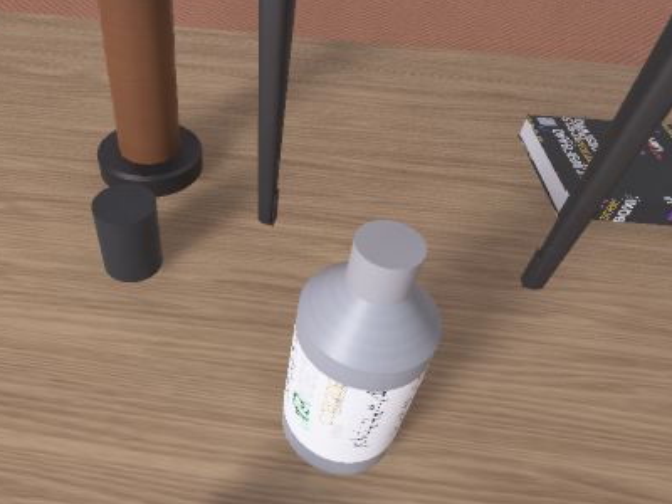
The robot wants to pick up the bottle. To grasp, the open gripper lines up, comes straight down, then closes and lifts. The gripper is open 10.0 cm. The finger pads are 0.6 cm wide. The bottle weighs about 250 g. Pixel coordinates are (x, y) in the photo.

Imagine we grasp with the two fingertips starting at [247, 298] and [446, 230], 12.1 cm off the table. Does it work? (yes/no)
no
